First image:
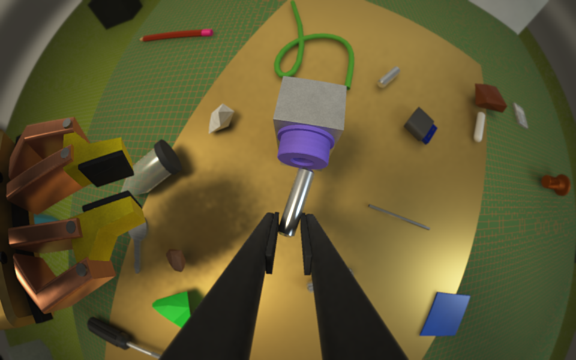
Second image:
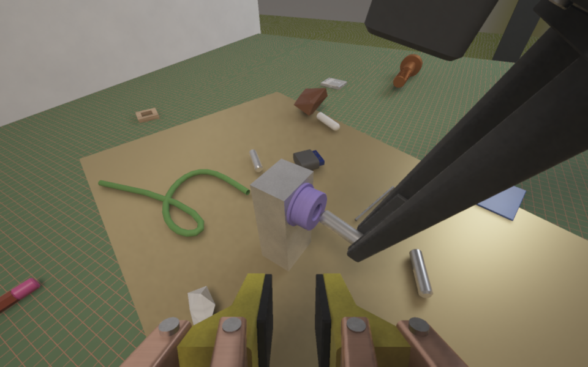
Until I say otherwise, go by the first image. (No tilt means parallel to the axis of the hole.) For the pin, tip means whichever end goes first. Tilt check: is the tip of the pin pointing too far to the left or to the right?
right
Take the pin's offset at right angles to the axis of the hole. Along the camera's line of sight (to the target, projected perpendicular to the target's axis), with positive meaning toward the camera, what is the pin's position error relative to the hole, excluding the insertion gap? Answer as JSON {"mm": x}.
{"mm": -4.3}
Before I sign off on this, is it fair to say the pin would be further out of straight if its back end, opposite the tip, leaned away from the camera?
Yes
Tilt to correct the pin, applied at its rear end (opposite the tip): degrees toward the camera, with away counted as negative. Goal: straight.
3°
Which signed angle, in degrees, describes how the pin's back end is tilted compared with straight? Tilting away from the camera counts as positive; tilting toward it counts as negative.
+3°
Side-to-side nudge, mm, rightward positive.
-3.0 mm
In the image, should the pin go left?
Yes
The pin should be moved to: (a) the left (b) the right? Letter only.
a
